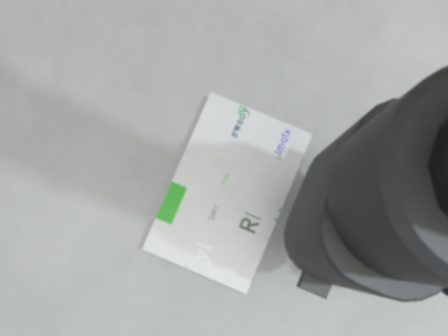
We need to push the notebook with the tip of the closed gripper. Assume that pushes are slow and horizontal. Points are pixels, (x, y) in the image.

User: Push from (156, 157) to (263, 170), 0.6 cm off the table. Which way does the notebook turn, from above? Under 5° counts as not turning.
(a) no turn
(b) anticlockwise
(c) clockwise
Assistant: c
